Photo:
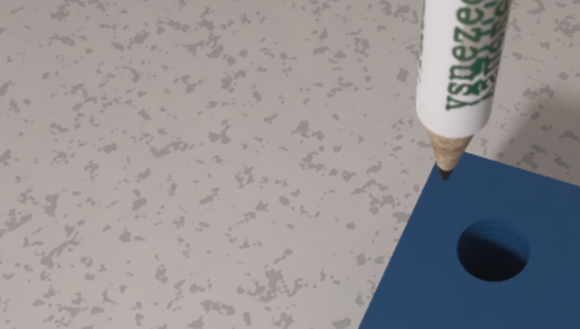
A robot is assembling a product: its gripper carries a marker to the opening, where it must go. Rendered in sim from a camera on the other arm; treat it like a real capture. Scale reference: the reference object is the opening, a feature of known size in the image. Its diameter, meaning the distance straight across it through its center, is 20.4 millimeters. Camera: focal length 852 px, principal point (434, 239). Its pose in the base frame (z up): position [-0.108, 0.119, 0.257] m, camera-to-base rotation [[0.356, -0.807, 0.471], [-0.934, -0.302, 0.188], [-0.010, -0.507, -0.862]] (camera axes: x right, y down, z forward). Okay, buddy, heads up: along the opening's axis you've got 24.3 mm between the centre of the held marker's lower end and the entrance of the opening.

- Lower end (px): (444, 177)
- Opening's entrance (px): (493, 249)
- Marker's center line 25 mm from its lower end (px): (452, 120)
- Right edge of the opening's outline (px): (530, 251)
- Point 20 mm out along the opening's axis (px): (497, 211)
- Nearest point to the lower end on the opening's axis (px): (498, 202)
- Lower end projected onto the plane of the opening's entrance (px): (444, 226)
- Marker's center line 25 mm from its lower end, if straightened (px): (444, 116)
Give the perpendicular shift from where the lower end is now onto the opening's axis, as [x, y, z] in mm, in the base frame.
[-2.3, -15.3, 0.0]
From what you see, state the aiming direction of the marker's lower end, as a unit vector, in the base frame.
[0.01, 0.08, -1.00]
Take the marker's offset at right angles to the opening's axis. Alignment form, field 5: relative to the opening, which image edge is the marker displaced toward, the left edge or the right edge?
Left edge
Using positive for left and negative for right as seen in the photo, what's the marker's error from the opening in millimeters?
+14.0 mm
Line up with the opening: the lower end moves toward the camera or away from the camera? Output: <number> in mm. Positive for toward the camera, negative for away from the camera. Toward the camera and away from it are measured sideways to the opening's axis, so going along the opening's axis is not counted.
6.7
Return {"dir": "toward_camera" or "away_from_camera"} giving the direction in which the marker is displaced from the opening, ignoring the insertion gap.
{"dir": "away_from_camera"}
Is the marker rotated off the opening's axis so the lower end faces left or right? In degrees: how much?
4.0° left
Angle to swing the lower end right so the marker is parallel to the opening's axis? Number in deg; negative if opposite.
4.0
